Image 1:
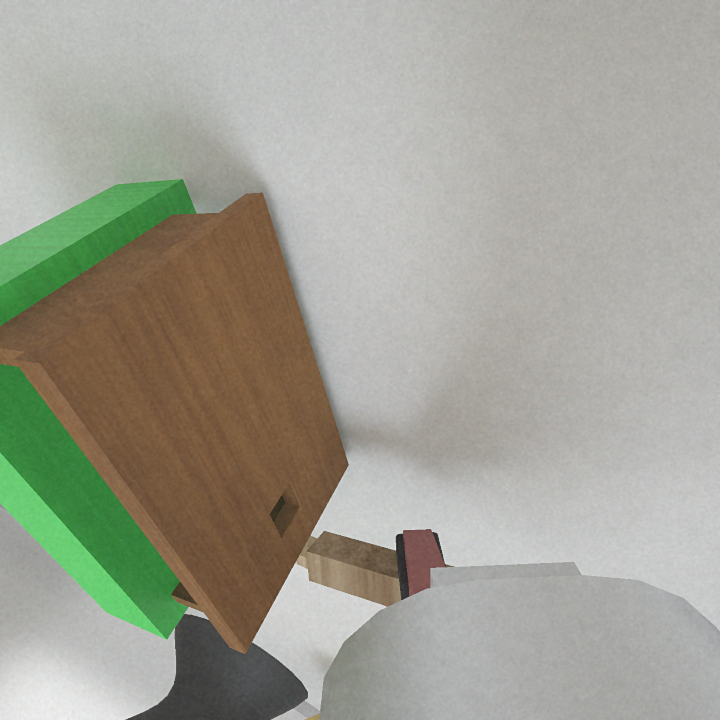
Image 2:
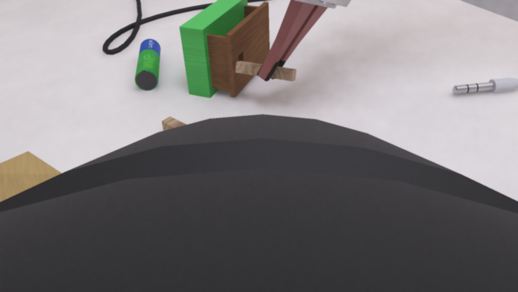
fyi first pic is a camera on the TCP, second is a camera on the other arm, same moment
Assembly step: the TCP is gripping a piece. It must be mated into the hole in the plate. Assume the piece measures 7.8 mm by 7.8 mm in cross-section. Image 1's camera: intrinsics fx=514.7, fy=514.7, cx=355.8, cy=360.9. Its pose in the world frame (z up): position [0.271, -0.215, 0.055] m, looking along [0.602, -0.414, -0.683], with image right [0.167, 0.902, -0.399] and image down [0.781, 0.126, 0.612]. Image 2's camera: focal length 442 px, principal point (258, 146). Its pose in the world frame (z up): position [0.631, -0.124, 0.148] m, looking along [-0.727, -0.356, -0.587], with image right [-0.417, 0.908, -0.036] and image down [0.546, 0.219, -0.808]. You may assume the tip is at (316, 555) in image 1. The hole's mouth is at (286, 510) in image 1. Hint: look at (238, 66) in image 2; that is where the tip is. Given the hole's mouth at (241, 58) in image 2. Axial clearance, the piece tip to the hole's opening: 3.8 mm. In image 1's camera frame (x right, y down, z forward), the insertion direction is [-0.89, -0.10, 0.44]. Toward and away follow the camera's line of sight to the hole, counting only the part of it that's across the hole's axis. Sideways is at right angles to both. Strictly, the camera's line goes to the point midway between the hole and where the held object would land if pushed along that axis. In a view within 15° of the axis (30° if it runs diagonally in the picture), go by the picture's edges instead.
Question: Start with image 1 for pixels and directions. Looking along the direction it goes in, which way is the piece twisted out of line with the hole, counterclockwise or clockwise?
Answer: It's twisted 21° clockwise out of line.

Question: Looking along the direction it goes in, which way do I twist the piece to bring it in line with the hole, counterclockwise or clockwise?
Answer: Twist it 21° counterclockwise.

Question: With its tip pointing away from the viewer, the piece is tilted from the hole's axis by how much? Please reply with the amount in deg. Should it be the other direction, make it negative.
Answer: 0

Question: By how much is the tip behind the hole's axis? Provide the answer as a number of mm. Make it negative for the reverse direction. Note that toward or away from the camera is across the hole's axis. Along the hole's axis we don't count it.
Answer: 12.1

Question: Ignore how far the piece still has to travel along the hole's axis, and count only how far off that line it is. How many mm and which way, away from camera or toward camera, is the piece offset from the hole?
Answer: 12.1 mm away from the camera.

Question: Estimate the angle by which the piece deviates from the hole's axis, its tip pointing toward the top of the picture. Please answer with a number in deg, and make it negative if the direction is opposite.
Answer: 0
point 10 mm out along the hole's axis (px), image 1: (327, 521)
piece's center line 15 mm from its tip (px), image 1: (377, 573)
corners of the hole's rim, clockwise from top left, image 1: (290, 482), (300, 506), (282, 538), (270, 514)
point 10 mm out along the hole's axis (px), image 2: (253, 60)
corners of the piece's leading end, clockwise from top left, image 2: (236, 61), (240, 60), (239, 71), (235, 72)
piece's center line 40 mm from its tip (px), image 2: (290, 74)
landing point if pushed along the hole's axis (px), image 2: (233, 65)
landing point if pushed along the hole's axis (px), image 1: (302, 550)
